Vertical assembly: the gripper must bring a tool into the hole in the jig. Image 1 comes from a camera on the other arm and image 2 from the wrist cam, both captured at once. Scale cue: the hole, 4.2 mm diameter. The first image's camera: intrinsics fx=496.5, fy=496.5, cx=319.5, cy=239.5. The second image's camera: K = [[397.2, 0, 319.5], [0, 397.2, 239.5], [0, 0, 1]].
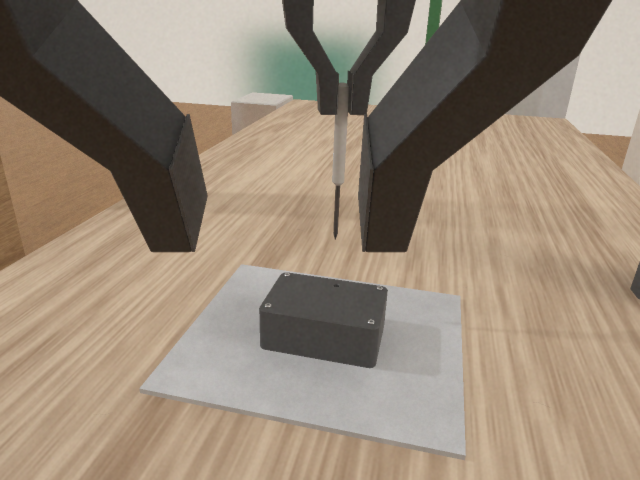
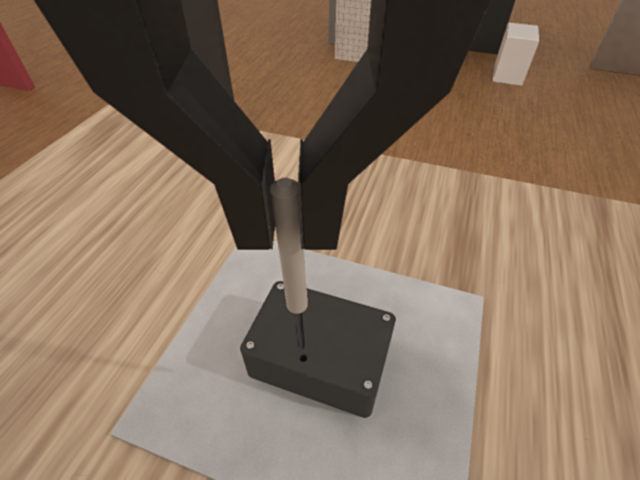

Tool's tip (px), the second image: (301, 349)
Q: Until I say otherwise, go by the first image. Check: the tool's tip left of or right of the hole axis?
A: Left
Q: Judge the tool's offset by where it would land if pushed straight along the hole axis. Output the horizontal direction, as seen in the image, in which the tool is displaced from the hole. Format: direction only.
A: left
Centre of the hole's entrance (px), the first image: (336, 285)
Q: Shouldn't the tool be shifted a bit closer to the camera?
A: Yes
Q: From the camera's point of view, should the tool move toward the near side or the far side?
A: Toward the near side.
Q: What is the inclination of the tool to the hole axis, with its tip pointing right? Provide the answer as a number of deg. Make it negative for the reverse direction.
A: 0
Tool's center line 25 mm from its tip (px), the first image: (336, 205)
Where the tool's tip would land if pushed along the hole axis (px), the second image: (303, 377)
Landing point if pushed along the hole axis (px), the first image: (333, 277)
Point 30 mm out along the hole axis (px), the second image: (301, 328)
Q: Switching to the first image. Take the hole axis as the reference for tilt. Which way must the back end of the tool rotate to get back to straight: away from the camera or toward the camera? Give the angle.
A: Toward the camera, 3°
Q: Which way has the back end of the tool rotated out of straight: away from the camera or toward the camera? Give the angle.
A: Away from the camera, 3°
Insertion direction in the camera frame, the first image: [-0.03, 0.90, 0.43]
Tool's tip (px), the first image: (335, 239)
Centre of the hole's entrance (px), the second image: (303, 357)
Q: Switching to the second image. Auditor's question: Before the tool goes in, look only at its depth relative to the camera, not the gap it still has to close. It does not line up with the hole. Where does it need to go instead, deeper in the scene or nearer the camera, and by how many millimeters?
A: Deeper in the scene, 10.9 mm
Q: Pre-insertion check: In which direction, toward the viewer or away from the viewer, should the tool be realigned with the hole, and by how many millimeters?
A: Away from the viewer, 10.9 mm
